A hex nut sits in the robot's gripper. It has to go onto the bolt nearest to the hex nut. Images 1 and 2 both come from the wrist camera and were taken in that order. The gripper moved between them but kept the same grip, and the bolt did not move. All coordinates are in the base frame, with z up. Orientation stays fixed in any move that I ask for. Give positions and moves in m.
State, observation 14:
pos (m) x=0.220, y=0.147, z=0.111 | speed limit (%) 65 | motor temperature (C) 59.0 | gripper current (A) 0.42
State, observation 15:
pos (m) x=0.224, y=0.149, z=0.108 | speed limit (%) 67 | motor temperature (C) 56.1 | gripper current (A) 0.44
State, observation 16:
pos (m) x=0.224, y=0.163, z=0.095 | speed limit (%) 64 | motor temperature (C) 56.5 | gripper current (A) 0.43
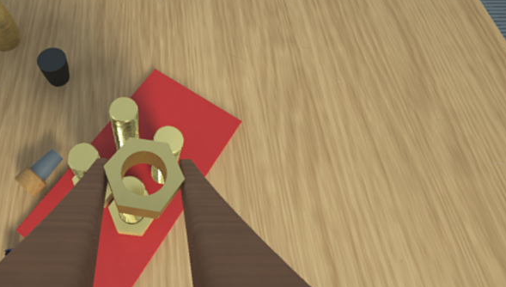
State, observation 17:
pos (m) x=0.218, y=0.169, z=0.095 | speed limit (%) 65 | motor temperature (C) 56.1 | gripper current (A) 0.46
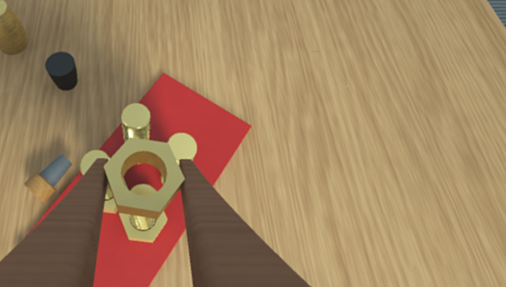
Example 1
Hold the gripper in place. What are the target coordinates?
x=0.218, y=0.169, z=0.095
